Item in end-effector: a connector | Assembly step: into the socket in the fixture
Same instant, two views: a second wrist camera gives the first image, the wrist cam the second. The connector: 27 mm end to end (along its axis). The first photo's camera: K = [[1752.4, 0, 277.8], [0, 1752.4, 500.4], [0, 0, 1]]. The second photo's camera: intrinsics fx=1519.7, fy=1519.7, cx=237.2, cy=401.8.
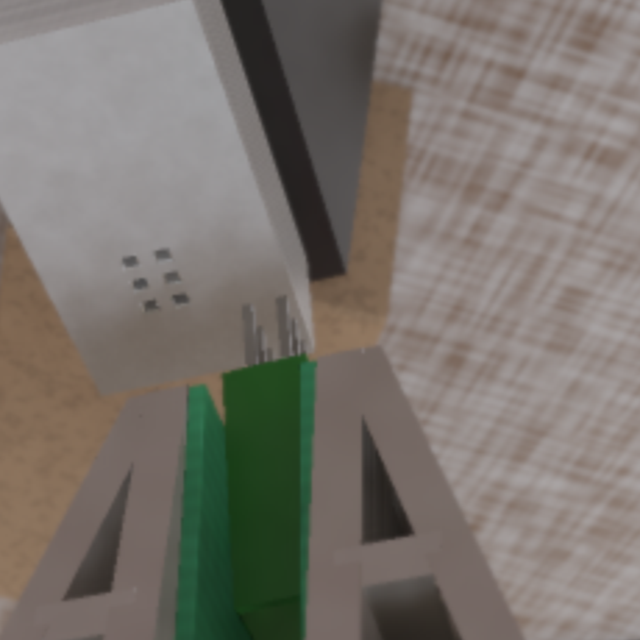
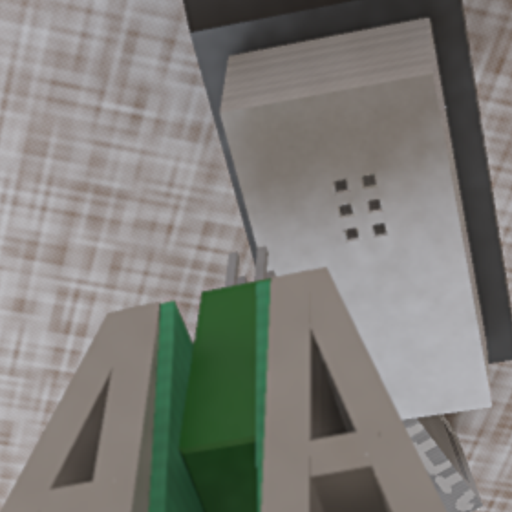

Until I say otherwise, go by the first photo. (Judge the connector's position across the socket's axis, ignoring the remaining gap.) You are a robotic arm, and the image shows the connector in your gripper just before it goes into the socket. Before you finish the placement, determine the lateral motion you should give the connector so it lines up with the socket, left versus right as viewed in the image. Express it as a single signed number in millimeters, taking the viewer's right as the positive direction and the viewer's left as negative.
-8.7 mm
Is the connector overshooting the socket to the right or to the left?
right
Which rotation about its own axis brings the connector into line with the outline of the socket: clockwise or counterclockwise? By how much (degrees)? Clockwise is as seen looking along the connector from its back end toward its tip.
clockwise, 2.1°
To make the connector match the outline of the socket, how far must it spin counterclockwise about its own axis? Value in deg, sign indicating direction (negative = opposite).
-2.1
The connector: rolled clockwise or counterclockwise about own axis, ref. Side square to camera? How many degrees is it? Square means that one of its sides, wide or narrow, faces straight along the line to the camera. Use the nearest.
counterclockwise, 13.0°
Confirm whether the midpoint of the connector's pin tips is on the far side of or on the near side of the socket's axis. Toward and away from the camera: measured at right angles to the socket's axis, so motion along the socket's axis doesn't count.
near side
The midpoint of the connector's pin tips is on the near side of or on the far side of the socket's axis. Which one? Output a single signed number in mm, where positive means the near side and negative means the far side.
2.6
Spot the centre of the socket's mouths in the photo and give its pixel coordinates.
[156, 281]
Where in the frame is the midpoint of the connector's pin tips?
[274, 326]
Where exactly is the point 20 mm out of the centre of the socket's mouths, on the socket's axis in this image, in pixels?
[161, 489]
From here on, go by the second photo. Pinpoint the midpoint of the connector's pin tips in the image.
[256, 277]
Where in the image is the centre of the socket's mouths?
[360, 208]
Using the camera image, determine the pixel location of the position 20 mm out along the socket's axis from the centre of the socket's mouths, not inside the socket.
[358, 345]
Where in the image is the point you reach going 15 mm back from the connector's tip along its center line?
[245, 386]
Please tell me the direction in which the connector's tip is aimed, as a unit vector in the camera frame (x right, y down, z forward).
[0.07, -0.63, 0.77]
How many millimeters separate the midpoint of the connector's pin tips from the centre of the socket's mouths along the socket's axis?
7.5 mm
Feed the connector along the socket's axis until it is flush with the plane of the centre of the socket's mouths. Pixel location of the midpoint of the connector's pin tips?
[261, 229]
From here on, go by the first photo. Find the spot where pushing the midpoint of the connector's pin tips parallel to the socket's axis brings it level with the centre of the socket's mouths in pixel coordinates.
[269, 252]
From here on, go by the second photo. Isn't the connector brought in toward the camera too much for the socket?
No
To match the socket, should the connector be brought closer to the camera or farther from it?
Closer
